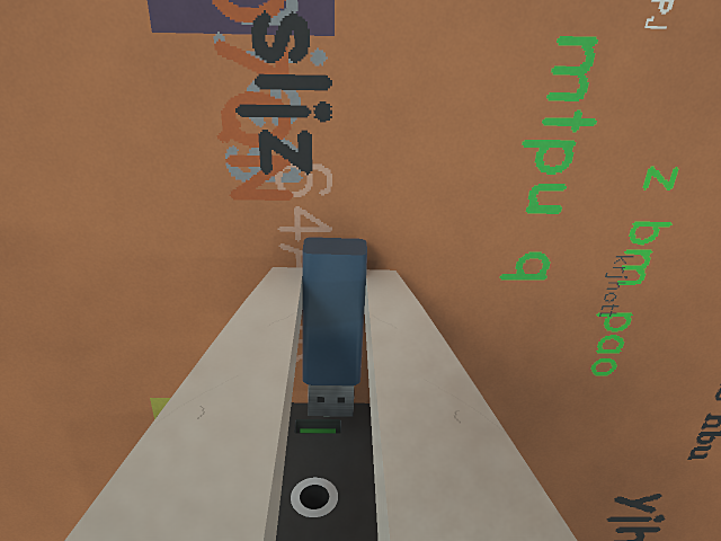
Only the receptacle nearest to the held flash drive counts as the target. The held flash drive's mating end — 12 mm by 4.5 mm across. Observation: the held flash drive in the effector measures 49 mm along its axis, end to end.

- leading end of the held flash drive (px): (330, 411)
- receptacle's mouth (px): (318, 426)
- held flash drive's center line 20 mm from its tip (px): (332, 349)
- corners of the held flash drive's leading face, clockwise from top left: (308, 405), (352, 406), (353, 417), (307, 416)
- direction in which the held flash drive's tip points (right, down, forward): [-0.04, 0.89, 0.45]
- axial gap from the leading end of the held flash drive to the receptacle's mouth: 5.4 mm
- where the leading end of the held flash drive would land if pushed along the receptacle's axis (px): (330, 425)
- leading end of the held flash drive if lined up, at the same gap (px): (318, 411)

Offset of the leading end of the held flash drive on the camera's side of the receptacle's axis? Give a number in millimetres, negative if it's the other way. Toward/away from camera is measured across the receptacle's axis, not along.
-0.1

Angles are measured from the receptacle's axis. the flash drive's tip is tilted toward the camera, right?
yes

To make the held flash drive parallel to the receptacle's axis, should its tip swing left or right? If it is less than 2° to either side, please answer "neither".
neither
